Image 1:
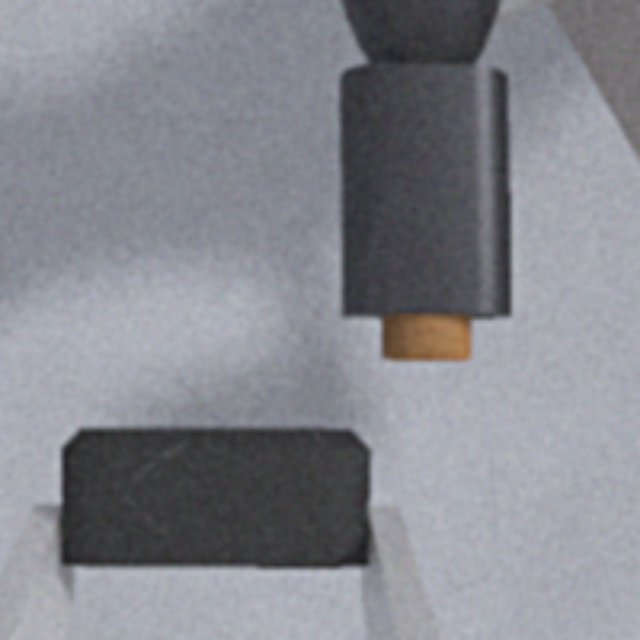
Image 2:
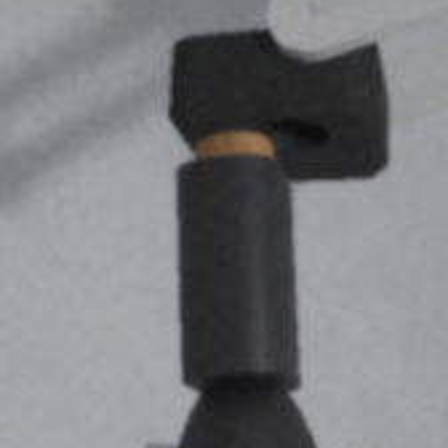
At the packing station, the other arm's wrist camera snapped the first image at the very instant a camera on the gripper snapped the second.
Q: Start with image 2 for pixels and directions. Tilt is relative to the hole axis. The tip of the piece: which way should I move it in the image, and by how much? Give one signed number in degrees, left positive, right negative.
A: -4°
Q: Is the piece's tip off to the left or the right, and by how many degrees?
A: The left, 4°
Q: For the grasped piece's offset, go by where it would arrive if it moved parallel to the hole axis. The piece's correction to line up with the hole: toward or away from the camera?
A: Away
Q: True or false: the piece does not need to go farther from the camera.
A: False
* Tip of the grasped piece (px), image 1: (426, 360)
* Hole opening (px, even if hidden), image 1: (279, 431)
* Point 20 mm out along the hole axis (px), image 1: (280, 273)
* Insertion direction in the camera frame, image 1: [-0.01, 1.00, 0.04]
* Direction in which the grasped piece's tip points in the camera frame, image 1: [0.00, 0.99, 0.10]
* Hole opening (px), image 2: (291, 135)
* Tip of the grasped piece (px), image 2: (234, 146)
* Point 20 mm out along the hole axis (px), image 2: (289, 243)
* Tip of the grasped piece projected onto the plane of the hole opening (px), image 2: (236, 90)
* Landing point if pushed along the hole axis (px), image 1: (426, 433)
